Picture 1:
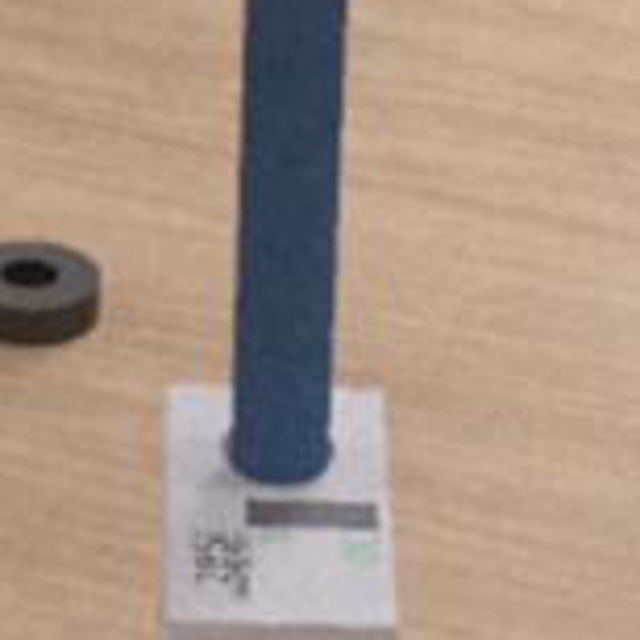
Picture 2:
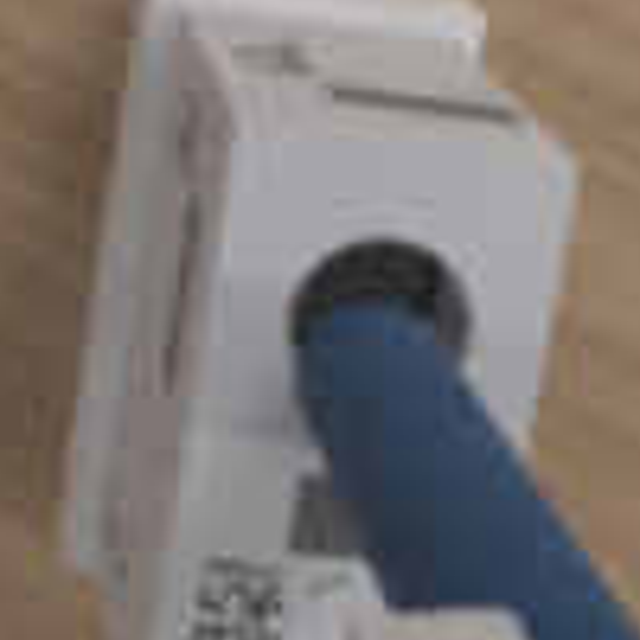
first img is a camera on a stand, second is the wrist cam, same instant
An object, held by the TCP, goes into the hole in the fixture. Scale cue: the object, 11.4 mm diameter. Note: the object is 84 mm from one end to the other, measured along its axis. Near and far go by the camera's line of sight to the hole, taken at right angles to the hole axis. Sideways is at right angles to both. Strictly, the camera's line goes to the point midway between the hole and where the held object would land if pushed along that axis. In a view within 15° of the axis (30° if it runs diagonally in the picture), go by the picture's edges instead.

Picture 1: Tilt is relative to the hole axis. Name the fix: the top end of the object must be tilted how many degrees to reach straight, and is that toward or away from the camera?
2 degrees toward the camera
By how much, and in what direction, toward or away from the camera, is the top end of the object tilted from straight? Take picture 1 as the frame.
2° away from the camera
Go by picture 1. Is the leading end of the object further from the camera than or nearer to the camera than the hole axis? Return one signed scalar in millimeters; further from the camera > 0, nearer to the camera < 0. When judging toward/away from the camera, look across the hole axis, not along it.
-3.9
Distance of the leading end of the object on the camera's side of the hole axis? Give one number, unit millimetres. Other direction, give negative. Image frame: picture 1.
3.9
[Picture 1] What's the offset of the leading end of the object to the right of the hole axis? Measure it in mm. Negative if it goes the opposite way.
0.2
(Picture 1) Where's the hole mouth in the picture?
(278, 447)
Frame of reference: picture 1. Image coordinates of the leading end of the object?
(279, 462)
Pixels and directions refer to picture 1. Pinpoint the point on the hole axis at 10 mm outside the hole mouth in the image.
(281, 369)
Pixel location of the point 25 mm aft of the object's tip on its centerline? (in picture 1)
(286, 259)
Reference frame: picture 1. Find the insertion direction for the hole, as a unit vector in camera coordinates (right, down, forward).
[-0.05, 0.83, 0.55]
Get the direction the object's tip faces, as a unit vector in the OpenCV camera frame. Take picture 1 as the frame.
[-0.04, 0.85, 0.52]
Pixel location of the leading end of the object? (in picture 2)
(372, 381)
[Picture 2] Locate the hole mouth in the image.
(379, 328)
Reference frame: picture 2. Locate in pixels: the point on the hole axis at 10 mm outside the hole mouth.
(404, 374)
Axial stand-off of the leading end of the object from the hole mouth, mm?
0.4 mm
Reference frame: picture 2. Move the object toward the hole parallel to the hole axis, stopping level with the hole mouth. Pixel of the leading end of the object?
(371, 379)
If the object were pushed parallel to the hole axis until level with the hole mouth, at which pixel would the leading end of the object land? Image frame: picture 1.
(279, 465)
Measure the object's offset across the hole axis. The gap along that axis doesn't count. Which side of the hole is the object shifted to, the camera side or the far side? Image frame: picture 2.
The far side, 3.2 mm.
